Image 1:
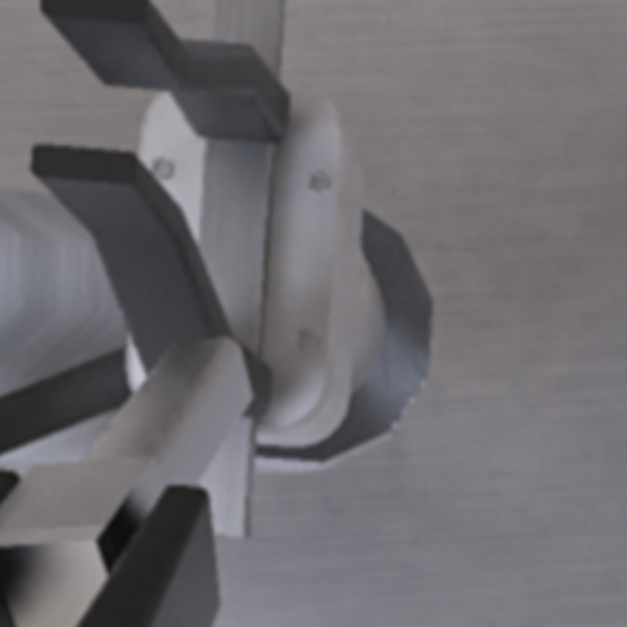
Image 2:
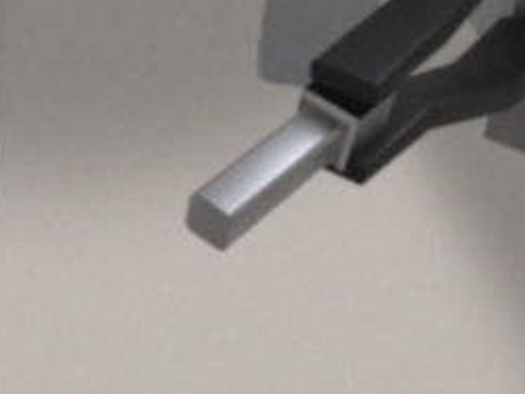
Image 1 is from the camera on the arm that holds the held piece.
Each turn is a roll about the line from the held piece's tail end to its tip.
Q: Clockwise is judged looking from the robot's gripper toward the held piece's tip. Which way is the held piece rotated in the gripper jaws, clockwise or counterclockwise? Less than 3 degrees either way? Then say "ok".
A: Counterclockwise

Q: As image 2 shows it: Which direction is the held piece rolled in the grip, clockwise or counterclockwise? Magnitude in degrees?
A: Clockwise, 9.2 degrees

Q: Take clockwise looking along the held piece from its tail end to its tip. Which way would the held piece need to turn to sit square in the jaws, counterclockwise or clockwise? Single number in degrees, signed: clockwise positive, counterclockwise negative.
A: 9.2

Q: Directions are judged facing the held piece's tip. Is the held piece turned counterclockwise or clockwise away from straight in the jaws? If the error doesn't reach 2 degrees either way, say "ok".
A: Clockwise
